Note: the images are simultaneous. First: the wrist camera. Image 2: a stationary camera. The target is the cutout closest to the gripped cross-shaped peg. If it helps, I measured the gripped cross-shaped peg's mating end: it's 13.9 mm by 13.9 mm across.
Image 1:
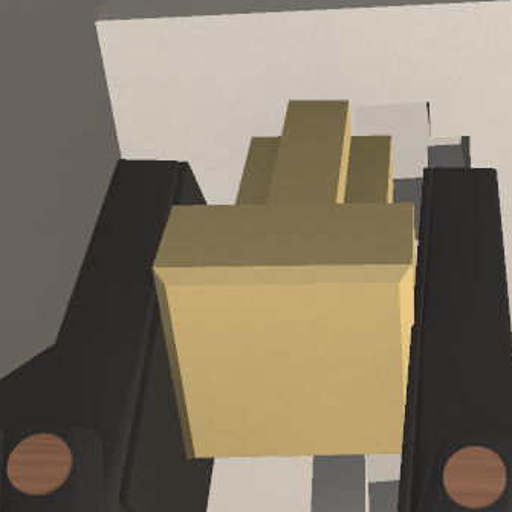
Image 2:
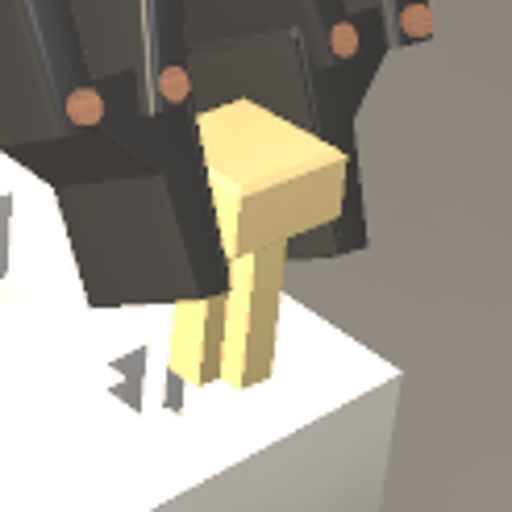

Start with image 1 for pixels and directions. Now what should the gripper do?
Swing the gripped cross-shaped peg's tail end 3° to the right and 5° nearer to the camera, pivoting on its leading end. Shift the gripped cross-shaped peg 7 mm to the right and 2 mm further from the camera. Then slide it straight in.
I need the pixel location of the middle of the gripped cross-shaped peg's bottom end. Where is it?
(323, 161)
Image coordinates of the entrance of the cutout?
(395, 174)
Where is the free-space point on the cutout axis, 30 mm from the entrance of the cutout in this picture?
(405, 328)
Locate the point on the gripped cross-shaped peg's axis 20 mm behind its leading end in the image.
(307, 273)
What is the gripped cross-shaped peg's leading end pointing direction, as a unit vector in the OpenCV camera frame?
[-0.05, -0.58, 0.82]
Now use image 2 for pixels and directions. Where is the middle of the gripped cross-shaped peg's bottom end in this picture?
(220, 362)
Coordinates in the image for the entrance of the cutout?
(167, 381)
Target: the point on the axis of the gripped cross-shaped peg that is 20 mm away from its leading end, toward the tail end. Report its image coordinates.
(233, 234)
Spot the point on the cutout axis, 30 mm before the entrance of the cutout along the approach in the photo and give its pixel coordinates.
(187, 200)
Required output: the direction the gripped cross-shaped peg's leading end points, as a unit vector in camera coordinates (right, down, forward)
[-0.05, 0.85, 0.52]
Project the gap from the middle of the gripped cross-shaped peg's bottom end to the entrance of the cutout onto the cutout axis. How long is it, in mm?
2 mm
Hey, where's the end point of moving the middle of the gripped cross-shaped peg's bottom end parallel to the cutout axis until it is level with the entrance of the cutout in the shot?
(219, 372)
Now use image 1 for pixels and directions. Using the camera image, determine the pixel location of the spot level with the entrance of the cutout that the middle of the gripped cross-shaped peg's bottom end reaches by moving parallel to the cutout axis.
(324, 154)
